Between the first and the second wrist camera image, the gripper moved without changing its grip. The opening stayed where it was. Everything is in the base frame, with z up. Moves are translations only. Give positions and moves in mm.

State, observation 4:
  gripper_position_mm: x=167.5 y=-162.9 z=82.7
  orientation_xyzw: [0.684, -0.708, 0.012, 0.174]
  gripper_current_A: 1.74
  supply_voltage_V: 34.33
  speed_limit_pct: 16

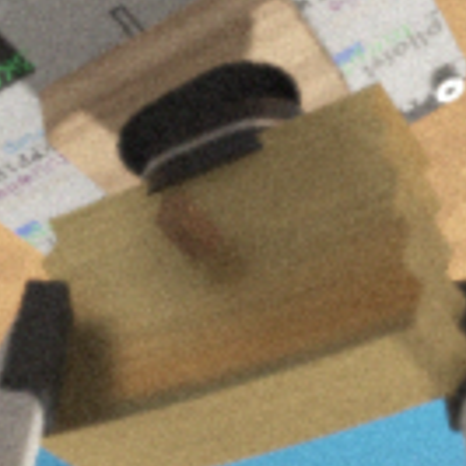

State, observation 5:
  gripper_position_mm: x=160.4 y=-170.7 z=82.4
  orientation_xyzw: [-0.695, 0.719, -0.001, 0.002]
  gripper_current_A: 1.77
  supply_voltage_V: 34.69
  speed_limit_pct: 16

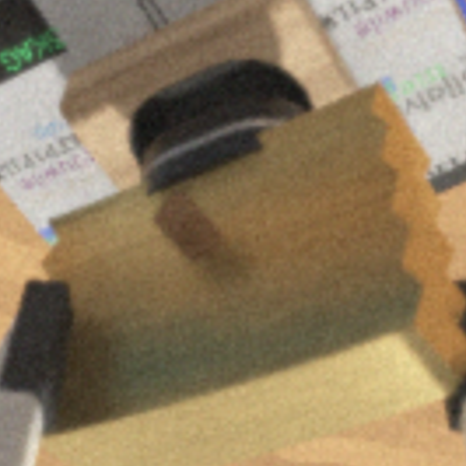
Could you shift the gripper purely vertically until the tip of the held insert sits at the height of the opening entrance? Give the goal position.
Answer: x=160.4 y=-170.7 z=75.4
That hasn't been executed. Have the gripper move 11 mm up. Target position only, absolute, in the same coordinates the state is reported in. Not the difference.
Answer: x=160.4 y=-170.7 z=93.4
